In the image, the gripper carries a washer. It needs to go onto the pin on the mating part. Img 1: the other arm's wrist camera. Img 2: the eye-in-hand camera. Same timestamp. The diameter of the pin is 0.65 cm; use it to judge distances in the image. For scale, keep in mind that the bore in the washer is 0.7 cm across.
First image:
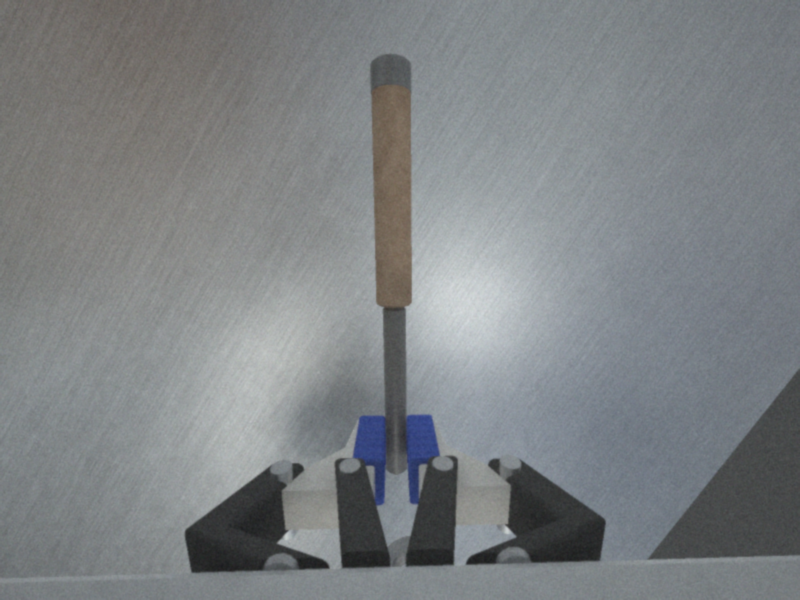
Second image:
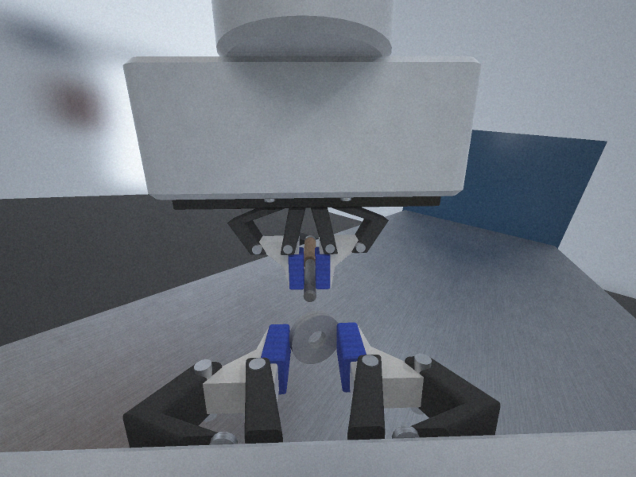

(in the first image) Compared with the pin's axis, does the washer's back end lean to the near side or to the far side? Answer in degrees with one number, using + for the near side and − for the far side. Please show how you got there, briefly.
Leading end at (402, 562)
10 mm back along its center line: (413, 587)
If it were straight, that would be at (402, 589)
The difference has a component of 0.4 px to the near side
At about 3.19 px/mm, that's 0.4 / 3.19 = 0.1 mm
Its back end leans asin(0.1 / 10) = 1° that way, so its leading end points to the far side
Answer: 1

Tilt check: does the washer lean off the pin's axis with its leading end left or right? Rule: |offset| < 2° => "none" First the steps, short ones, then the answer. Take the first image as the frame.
Leading end at (402, 562)
10 mm back along its center line: (413, 587)
If it were straight, that would be at (402, 589)
The difference has a component of 11.2 px right
At about 3.1 px/mm, that's 11.2 / 3.1 = 3.6 mm
Its back end leans asin(3.6 / 10) = 21° that way, so its leading end points left
Answer: Left

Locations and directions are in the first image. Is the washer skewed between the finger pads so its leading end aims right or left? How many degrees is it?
Can't tell exactly from this view: somewhere between 33° left and 14° right. I'd look again from closer, or from another side.

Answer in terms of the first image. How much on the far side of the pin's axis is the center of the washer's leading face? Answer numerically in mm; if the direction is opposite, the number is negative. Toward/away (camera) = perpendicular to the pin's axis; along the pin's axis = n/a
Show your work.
The first image: leading end at (402, 562), pin at (396, 470)
The second image: leading end at (313, 333), pin at (309, 297)
Let g be the gap along the axis, d the offset away from the first image's camera, and s the offset to the right in the first image
s ≈ 1.3 mm
In the first image it looks 26.2 mm out along the axis: 0.8 g - 0.6 d = 26.2
In the second image it looks 13.4 mm out along the axis: 0.45 g + 0.89 d - 0.03 s = 13.4
Solving: g = 32.0 mm, d = -1.1 mm
Answer: -1.1
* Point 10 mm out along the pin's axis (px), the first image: (397, 499)
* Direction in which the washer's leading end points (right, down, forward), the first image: [-0.37, -0.92, -0.15]
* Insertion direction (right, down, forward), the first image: [-0.01, -0.99, -0.17]
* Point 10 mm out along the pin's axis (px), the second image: (309, 307)
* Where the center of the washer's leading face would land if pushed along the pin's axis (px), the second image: (312, 295)
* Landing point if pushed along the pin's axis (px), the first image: (401, 472)

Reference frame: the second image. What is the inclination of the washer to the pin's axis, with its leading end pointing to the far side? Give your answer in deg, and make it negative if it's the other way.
1
